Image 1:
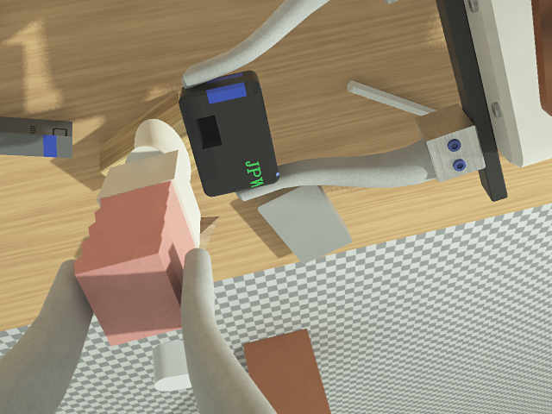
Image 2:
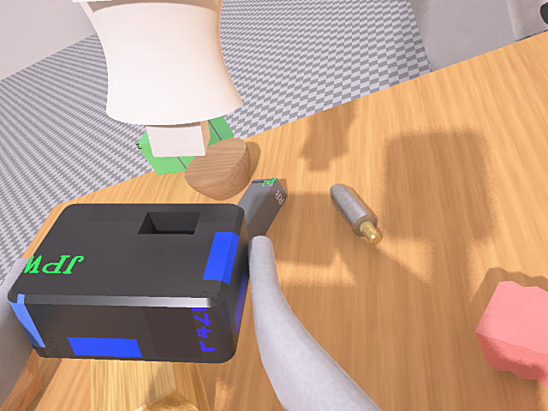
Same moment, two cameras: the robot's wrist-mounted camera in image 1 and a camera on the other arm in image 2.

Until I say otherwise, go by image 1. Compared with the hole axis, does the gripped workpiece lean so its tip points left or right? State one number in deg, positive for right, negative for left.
-1
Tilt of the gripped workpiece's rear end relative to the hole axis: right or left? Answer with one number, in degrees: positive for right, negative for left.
+1
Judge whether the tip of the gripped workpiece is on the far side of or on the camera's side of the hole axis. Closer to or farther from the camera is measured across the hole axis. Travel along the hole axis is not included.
far side
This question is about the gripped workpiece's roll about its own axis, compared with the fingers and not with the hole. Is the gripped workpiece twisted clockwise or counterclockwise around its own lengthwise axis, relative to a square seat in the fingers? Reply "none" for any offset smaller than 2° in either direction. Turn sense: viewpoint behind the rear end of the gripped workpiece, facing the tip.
counterclockwise
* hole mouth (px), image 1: [208, 132]
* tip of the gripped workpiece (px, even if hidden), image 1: [165, 148]
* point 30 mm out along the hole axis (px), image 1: [207, 166]
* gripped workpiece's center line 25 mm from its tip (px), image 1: [159, 178]
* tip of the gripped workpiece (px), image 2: [182, 148]
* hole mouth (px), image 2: [169, 222]
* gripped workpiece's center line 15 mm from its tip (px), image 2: [169, 81]
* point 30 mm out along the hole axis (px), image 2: [136, 80]
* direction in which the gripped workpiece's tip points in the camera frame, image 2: [0.07, 0.79, 0.60]
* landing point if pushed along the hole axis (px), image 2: [189, 181]
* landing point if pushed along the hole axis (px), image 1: [167, 139]
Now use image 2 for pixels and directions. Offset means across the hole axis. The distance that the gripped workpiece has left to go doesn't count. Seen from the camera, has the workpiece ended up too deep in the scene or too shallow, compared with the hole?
Too deep
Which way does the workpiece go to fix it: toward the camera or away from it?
Toward the camera, 13.4 mm.
